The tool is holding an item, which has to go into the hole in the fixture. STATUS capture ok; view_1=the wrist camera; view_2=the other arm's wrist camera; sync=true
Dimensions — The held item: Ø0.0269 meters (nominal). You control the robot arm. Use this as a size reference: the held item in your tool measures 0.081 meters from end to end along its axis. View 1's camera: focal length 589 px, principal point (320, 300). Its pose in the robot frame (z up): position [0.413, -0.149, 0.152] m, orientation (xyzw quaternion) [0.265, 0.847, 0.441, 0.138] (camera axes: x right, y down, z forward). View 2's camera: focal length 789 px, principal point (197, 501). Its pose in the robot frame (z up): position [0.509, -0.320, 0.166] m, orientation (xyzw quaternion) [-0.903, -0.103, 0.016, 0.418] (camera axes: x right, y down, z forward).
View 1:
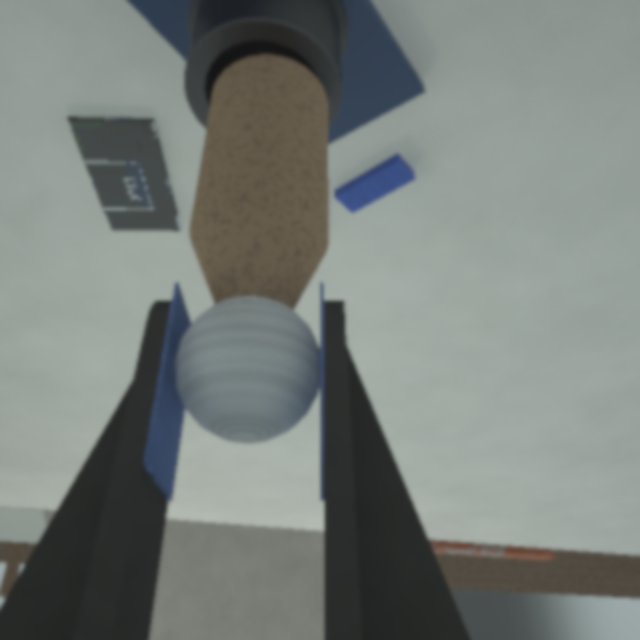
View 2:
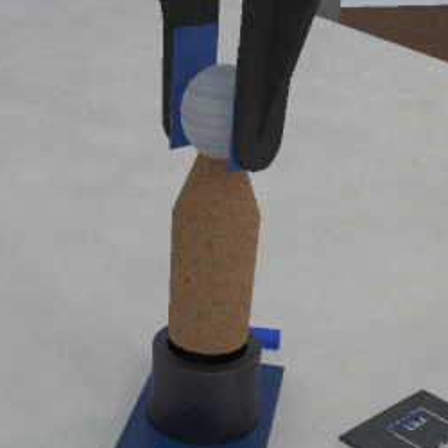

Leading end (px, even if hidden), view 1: (270, 106)
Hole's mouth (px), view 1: (263, 94)
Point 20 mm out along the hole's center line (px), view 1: (258, 152)
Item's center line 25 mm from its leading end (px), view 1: (264, 181)
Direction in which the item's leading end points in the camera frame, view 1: [0.00, -0.82, 0.58]
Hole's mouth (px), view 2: (207, 344)
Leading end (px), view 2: (207, 334)
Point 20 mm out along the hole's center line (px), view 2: (211, 288)
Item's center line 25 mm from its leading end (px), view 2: (212, 264)
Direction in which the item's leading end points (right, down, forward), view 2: [-0.05, 0.76, 0.65]
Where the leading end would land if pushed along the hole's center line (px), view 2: (207, 340)
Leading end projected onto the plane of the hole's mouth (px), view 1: (270, 100)

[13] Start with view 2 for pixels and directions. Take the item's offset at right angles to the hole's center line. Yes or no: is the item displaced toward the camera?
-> No
